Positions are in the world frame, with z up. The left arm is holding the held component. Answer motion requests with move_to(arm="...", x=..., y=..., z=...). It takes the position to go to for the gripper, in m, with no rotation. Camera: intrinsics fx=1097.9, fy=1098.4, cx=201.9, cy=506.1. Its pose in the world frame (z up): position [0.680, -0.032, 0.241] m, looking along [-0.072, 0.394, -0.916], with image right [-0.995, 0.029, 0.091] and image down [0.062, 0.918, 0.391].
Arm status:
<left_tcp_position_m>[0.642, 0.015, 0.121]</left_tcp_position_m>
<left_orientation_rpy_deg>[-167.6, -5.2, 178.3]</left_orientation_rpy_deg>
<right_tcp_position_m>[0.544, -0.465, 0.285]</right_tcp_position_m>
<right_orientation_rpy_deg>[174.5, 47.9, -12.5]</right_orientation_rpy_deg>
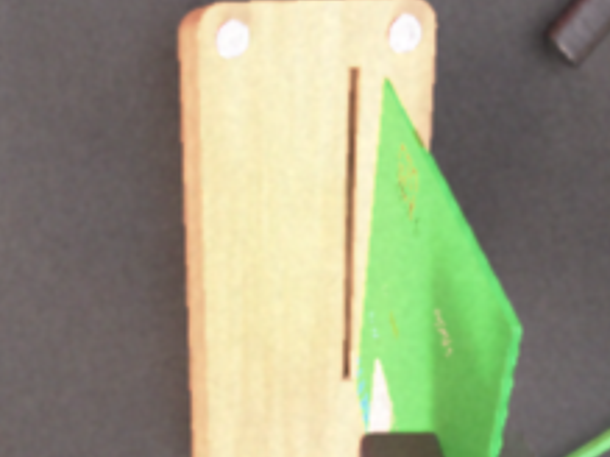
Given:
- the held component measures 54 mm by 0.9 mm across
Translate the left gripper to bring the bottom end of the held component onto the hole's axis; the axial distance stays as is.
move_to(arm="left", x=0.642, y=0.015, z=0.121)
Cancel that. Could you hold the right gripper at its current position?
move_to(arm="right", x=0.544, y=-0.465, z=0.285)
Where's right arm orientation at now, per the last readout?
[174.5, 47.9, -12.5]
